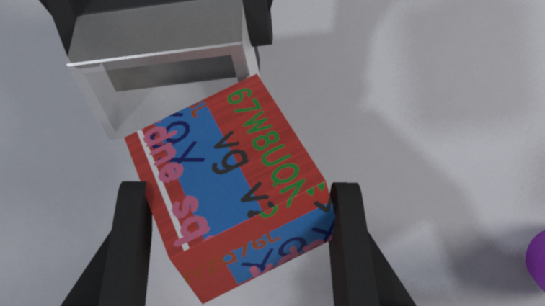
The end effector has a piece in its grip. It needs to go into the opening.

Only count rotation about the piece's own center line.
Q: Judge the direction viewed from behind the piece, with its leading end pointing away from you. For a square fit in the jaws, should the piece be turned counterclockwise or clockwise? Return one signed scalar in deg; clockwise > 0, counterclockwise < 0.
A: 17

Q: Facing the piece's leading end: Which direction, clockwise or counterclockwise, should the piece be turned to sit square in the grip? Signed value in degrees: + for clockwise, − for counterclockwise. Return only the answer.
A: -17
